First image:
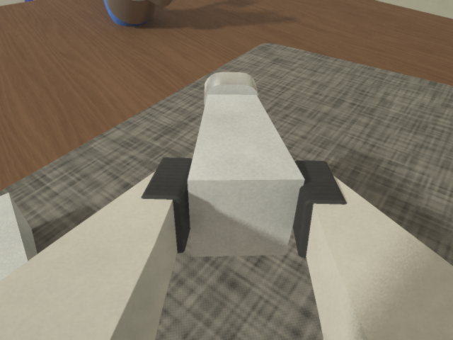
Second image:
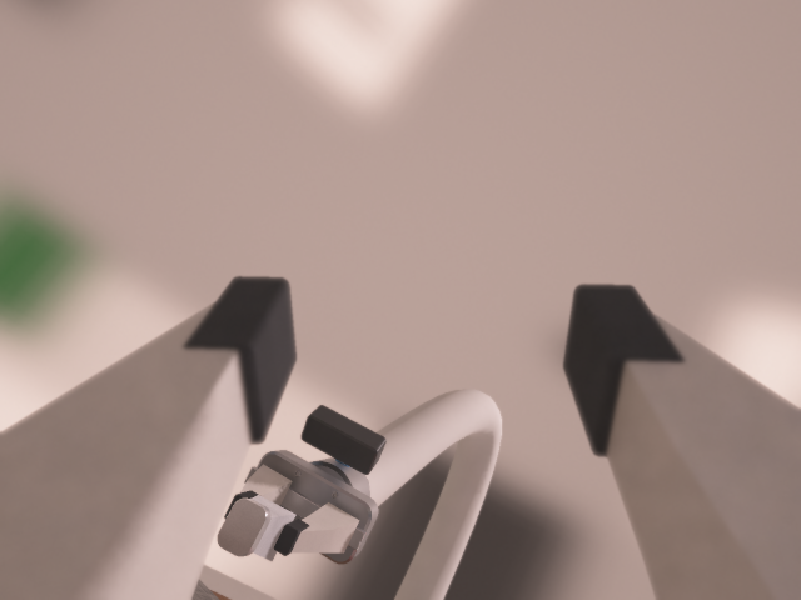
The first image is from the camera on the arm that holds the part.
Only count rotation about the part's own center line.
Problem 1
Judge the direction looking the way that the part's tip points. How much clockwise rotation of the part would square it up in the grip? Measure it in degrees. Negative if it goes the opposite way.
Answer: -3
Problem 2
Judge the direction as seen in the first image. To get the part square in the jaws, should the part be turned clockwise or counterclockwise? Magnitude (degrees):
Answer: 3° counterclockwise
